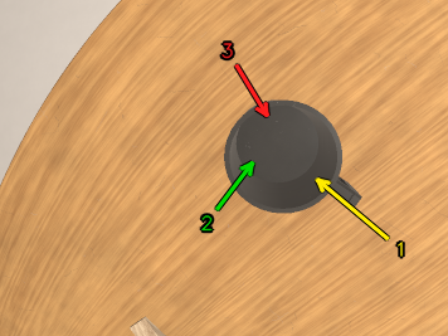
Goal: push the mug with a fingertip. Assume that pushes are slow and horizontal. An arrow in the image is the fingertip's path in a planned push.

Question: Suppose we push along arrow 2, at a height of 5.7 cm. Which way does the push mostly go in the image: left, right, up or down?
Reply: up

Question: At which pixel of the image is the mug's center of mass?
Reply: (286, 152)

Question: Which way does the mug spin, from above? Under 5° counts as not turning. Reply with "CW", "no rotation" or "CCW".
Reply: CW
